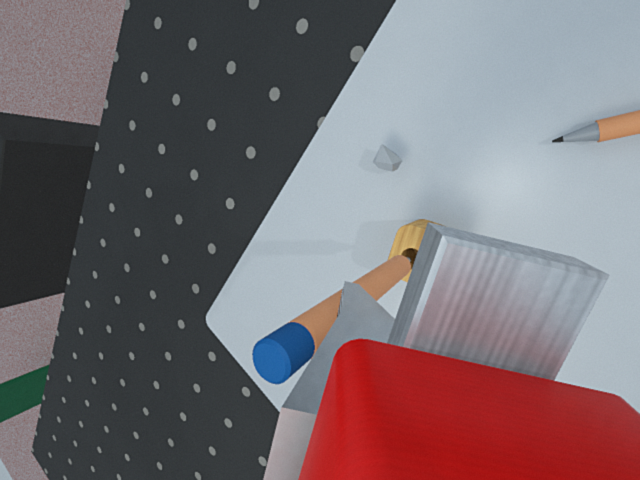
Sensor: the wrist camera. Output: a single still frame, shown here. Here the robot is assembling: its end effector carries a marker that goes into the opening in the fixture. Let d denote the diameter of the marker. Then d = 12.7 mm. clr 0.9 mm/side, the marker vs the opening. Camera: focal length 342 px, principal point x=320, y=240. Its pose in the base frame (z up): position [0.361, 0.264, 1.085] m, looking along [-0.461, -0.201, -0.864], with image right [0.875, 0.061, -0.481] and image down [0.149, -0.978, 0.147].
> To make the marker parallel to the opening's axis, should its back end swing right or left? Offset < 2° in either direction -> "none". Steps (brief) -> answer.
Leading end at x=409, y=258
50 mm back along its center line: x=384, y=277
If it were straight, that would be at x=384, y=278
The difference has a component of 0.2 px left
At about 1.94 px/mm, that's 0.2 / 1.94 = 0.1 mm
Its back end leans asin(0.1 / 50) = 0° that way
=> none

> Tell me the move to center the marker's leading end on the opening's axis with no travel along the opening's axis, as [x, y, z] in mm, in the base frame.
[-1.3, -2.5, 0.0]

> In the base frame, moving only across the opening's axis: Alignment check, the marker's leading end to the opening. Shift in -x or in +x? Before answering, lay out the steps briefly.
Move right ≈ -1.5 mm, along [1.00, 0.07, 0.00]
Move down in the image ≈ 2.4 mm, along [0.07, -1.00, 0.00]
x: -1.5 × 1.0 + 2.4 × 0.07 = -1.3 mm
=> -x

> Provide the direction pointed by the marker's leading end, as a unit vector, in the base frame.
[0.00, 0.00, -1.00]

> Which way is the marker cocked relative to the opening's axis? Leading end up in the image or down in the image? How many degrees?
0°

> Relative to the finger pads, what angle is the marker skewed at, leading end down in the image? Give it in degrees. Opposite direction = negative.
0
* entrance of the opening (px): x=411, y=258
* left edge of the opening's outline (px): x=400, y=257
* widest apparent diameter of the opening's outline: 22 px
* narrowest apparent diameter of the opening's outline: 21 px
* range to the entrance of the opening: 23.4 cm
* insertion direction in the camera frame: [0.48, -0.15, 0.86]
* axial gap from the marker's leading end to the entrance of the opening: 11.2 mm
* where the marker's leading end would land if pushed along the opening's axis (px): x=413, y=255
